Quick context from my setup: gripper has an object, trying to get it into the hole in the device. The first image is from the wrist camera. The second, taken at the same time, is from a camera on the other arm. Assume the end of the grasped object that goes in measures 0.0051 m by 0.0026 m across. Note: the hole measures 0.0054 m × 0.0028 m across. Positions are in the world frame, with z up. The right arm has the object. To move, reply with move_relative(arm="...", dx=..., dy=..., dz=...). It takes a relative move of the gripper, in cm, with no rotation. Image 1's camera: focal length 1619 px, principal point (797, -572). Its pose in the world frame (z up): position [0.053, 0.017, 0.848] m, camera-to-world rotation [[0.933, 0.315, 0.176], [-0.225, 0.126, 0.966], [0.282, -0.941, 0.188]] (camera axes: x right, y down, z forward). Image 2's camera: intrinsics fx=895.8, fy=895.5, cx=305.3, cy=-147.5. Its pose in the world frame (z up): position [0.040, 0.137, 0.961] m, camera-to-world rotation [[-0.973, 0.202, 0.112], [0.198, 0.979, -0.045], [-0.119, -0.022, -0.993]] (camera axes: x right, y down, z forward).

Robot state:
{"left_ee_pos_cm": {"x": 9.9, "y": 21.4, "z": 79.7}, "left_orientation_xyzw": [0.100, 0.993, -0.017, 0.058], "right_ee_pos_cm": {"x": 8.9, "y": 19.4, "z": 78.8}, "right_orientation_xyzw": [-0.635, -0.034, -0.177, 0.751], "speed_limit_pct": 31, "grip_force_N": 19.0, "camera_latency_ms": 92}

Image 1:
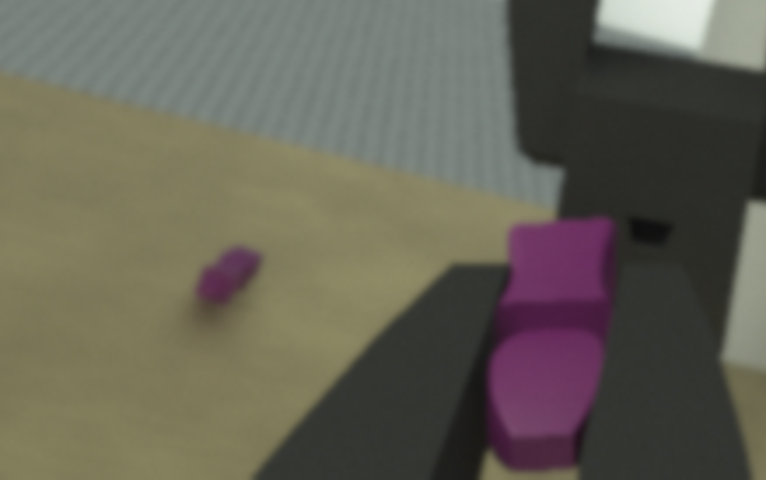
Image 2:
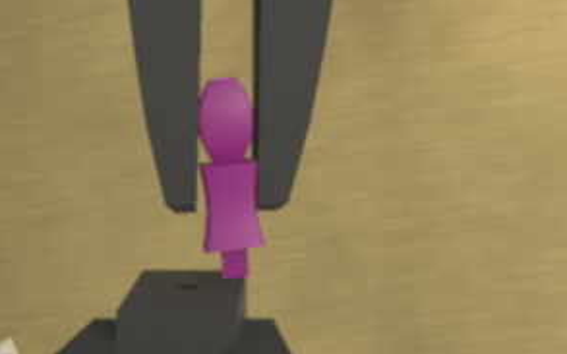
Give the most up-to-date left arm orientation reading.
[0.100, 0.993, -0.017, 0.058]
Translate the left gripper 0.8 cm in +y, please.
move_relative(arm="left", dx=0.0, dy=0.8, dz=0.0)
